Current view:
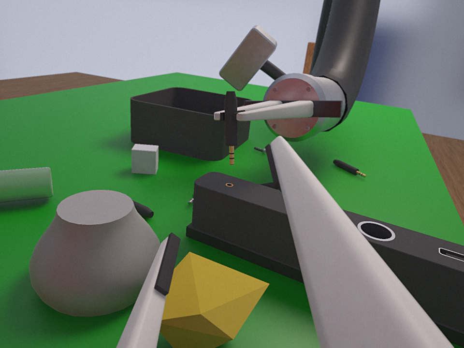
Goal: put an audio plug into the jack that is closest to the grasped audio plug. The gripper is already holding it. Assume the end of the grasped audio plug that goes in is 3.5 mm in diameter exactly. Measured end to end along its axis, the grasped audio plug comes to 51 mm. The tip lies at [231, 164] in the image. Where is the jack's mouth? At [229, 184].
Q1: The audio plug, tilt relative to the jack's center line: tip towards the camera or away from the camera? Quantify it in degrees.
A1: Towards, 10°
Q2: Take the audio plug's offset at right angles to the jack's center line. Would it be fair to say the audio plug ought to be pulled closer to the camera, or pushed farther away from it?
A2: pushed
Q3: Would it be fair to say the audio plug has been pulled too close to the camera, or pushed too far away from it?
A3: pulled
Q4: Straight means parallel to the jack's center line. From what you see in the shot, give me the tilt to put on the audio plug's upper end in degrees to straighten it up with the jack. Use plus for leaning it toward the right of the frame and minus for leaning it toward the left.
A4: 7°
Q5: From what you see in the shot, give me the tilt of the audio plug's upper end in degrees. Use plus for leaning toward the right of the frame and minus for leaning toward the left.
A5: -7°
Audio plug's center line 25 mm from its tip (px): [231, 129]
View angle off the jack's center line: 65°
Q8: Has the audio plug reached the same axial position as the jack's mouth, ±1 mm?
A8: No
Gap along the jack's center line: 17.6 mm
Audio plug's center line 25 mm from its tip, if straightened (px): [235, 130]
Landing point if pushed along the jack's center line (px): [229, 186]
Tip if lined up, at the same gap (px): [231, 162]
